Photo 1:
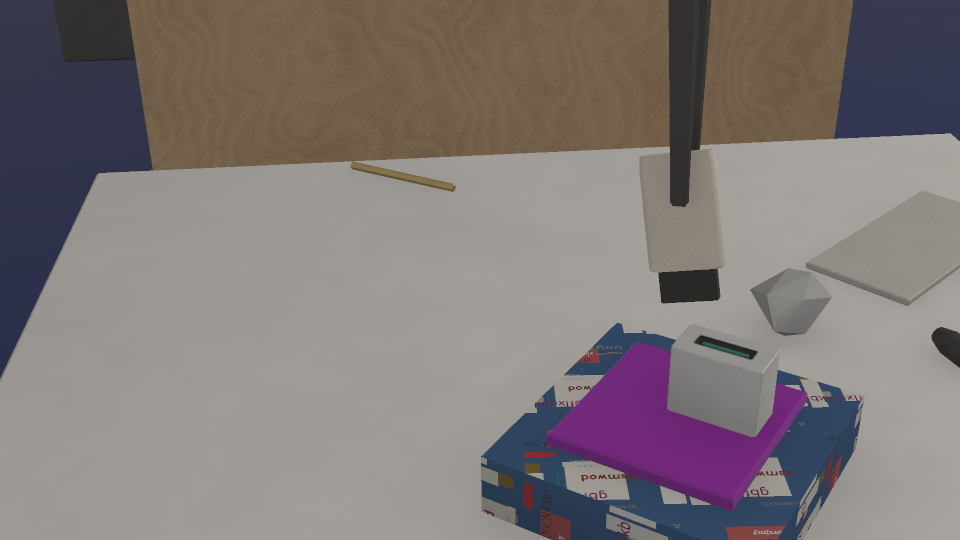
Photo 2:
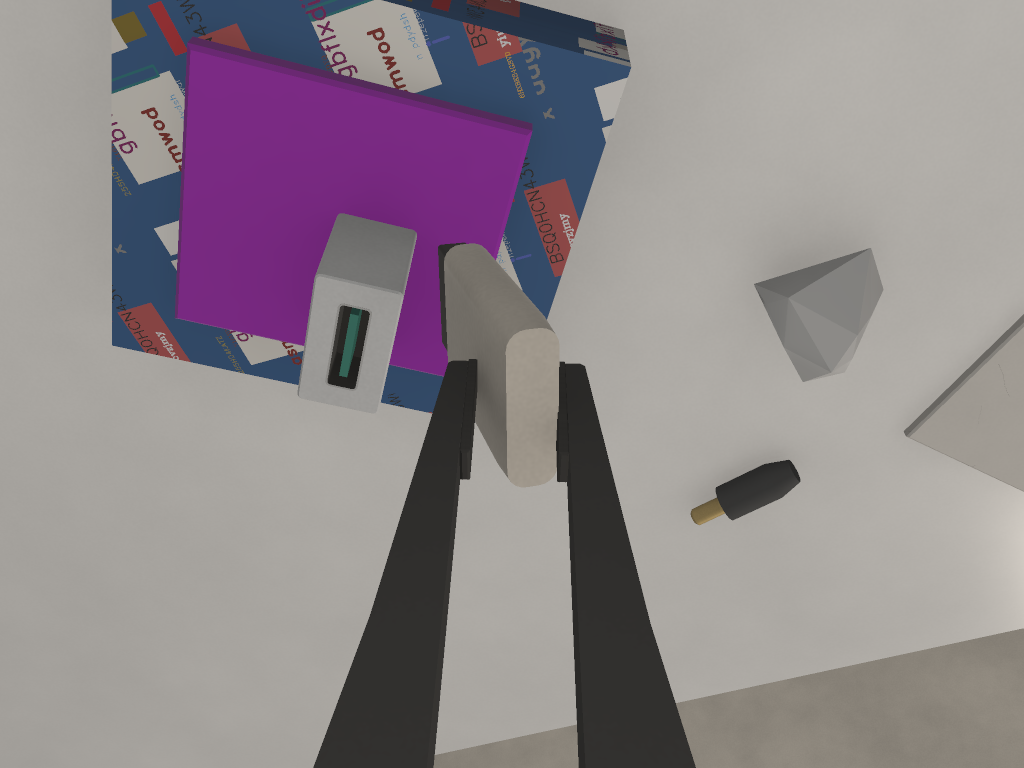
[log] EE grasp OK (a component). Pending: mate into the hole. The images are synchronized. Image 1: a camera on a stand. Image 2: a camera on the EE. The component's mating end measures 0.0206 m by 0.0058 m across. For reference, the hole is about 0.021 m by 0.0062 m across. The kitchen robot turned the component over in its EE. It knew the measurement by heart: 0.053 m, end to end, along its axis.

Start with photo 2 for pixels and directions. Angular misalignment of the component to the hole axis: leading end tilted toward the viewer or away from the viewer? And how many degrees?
away, 16°

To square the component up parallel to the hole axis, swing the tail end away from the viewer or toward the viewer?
away

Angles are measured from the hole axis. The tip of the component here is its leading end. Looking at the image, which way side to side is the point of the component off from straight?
Left

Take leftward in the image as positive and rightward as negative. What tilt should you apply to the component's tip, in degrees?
-14°

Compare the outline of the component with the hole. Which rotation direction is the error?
Counterclockwise

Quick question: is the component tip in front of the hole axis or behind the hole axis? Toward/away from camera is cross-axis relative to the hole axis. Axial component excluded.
in front

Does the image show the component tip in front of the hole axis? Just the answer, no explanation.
yes
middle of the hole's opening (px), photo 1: (725, 347)
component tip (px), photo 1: (690, 300)
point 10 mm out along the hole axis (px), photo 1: (728, 322)
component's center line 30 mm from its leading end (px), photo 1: (682, 217)
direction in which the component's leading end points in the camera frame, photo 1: [0.12, 0.98, 0.14]
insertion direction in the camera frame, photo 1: [0.01, 0.88, 0.48]
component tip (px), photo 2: (454, 293)
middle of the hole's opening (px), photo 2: (348, 348)
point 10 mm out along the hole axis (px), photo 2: (339, 377)
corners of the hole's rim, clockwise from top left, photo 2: (340, 304), (370, 311), (355, 389), (326, 383)
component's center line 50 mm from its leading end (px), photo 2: (526, 401)
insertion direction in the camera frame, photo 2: [0.03, -0.61, 0.79]
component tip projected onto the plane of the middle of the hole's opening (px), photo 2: (455, 285)
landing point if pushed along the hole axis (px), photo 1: (690, 307)

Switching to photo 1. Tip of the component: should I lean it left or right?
Left.

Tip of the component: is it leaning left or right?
Right.
